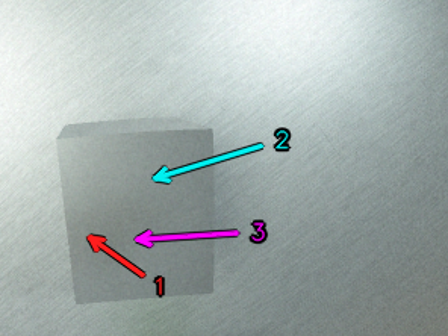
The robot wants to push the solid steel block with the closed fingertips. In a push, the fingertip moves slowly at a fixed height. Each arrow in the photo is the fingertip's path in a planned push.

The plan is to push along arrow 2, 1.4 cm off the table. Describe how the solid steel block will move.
It slides along with almost no turn.
